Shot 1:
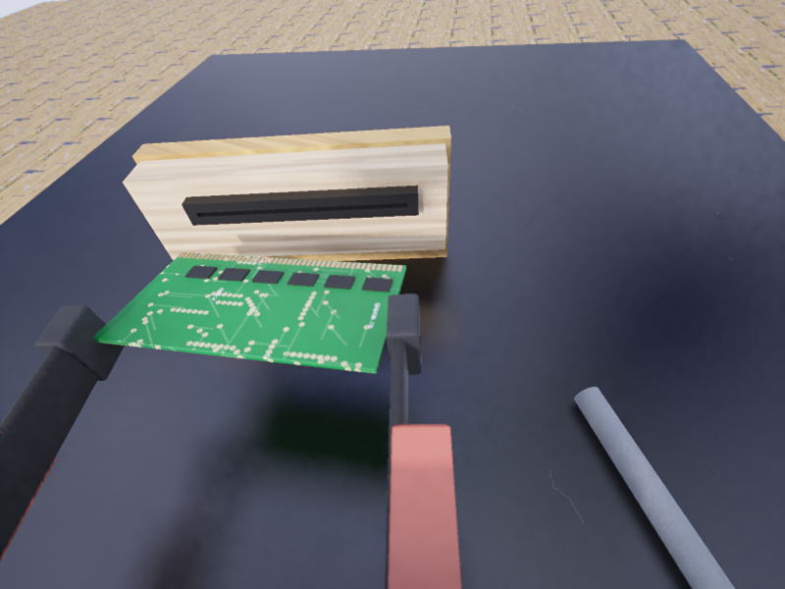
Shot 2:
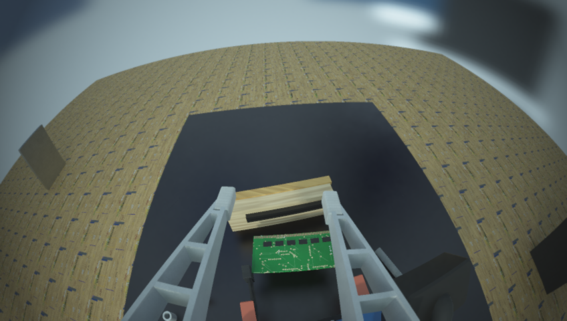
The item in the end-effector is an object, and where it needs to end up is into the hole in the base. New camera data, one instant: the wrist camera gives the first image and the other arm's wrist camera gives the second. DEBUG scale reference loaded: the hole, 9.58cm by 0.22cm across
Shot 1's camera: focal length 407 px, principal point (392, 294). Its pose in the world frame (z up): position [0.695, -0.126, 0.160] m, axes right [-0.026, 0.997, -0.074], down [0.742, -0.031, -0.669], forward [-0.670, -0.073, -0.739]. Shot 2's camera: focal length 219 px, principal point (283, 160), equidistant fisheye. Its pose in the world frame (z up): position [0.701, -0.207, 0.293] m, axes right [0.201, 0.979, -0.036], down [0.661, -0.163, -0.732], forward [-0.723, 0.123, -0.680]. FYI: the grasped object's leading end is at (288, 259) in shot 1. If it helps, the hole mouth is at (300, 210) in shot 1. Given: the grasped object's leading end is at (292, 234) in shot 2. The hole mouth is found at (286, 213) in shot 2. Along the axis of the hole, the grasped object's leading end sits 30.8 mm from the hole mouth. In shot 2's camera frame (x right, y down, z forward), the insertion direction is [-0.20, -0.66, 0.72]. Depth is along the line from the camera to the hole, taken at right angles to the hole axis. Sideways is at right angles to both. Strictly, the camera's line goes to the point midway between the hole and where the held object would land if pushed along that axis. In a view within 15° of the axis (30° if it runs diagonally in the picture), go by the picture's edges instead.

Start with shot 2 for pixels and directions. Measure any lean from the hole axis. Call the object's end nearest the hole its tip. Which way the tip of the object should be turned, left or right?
It should be turned to the left.
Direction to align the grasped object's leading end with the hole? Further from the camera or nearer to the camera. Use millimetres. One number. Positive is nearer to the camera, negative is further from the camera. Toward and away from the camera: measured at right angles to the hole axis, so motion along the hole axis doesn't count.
2
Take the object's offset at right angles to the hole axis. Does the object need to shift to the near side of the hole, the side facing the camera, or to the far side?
near
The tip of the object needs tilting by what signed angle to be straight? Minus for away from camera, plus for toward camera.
+10°
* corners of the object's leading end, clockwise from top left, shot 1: (187, 252), (399, 264), (400, 268), (189, 255)
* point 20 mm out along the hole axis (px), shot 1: (291, 239)
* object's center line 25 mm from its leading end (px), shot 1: (261, 300)
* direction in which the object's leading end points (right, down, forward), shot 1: [0.19, -0.63, 0.75]
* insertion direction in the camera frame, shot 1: [0.03, -0.74, 0.67]
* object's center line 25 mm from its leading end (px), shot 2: (293, 251)
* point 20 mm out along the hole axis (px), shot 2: (290, 226)
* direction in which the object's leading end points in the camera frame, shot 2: [-0.04, -0.56, 0.83]
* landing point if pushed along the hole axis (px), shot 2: (287, 214)
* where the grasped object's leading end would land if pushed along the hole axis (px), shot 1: (302, 212)
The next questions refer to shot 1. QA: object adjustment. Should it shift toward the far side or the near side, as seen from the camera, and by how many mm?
Near side, 1 mm
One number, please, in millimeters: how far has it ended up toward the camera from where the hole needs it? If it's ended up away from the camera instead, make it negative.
-1 mm
